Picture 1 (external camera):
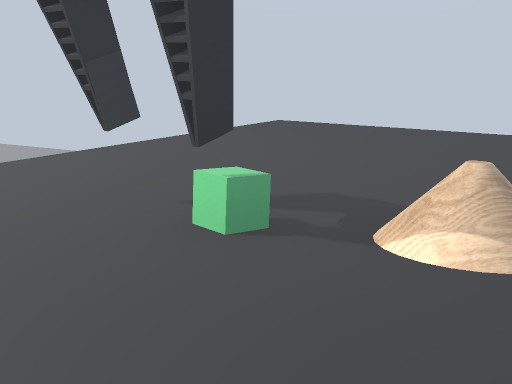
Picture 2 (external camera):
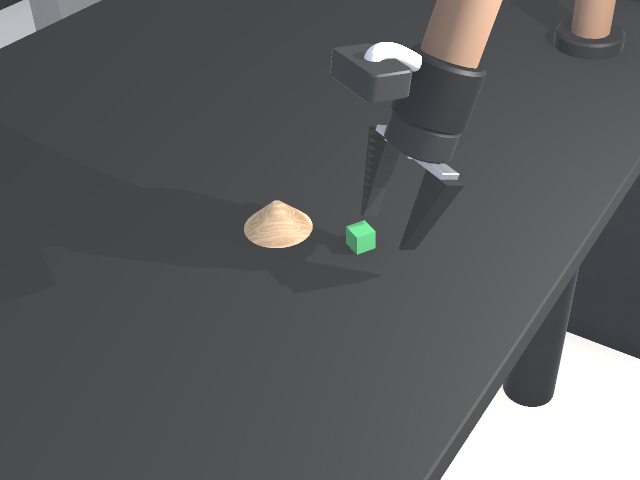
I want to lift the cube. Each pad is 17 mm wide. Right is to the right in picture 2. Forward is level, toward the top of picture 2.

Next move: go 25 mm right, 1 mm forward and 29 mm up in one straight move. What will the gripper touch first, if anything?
Nothing
